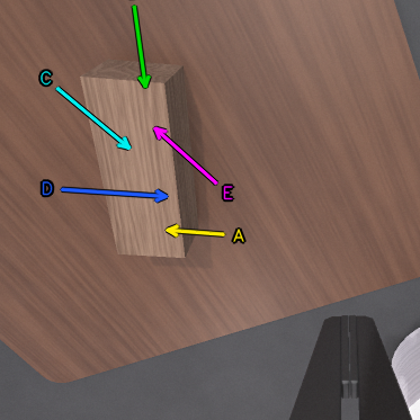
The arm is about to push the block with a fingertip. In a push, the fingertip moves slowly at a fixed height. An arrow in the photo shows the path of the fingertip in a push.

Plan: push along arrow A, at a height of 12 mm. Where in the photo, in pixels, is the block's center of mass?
(148, 164)

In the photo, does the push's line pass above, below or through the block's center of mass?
Below it

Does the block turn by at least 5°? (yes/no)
yes
